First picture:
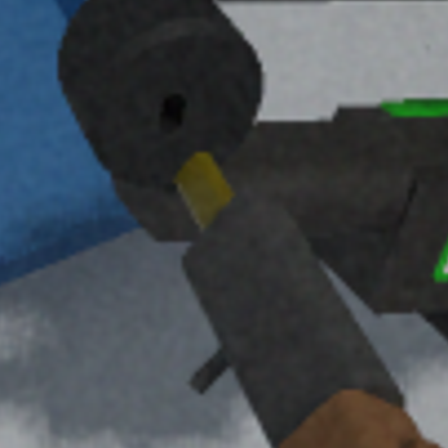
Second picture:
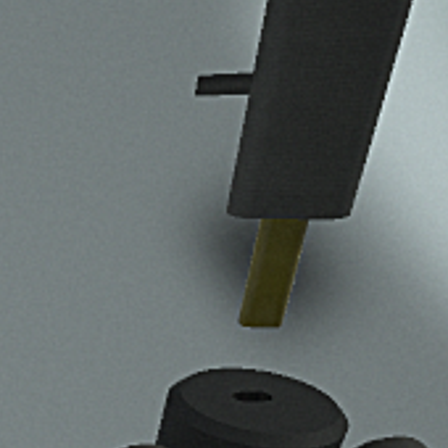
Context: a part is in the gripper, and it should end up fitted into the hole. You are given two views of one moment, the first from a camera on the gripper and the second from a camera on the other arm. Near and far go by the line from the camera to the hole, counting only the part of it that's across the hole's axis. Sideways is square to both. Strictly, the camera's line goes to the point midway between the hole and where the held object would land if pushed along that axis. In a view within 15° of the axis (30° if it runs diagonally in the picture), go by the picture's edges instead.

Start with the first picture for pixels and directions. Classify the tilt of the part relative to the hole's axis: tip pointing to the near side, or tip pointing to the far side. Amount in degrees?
4° to the near side
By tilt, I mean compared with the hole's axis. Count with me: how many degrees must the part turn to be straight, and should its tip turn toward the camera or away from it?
4 degrees, away from the camera.
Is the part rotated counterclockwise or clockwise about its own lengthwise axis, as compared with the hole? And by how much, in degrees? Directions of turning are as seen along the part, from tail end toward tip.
Can't tell exactly from this view: somewhere between 53° clockwise and 23° clockwise. I'd look again from closer, or from another side.
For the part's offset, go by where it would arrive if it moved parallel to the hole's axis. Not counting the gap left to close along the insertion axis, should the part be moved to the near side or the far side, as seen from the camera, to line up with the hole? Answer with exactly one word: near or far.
near
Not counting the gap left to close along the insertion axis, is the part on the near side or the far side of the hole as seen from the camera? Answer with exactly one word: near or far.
far
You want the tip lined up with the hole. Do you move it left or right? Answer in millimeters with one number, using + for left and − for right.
-1.4
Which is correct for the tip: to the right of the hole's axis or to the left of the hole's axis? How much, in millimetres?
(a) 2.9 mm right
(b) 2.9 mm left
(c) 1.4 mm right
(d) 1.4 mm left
d
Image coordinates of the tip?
(192, 168)
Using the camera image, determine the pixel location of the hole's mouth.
(172, 114)
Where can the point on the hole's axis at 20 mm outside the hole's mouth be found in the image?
(218, 186)
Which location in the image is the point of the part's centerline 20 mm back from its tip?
(244, 261)
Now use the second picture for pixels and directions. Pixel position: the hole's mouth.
(252, 396)
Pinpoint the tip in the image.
(259, 323)
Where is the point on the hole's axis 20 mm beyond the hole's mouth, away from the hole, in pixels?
(296, 255)
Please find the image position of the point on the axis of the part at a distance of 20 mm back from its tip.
(297, 164)
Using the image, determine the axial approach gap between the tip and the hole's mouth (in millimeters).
11.0
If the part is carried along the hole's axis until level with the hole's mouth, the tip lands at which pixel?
(237, 397)
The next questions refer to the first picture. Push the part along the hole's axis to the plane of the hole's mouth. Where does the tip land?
(168, 130)
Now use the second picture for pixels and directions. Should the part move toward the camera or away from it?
away
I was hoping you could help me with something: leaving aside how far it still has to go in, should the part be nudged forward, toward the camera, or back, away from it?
back
